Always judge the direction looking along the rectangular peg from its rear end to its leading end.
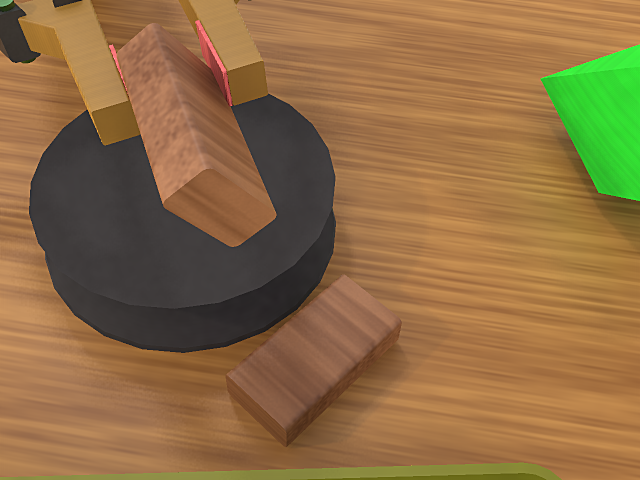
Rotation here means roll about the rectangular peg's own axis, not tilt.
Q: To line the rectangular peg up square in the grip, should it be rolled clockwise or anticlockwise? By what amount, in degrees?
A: anticlockwise, 31 degrees
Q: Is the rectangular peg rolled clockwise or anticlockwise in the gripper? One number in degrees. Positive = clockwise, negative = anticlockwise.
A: +31
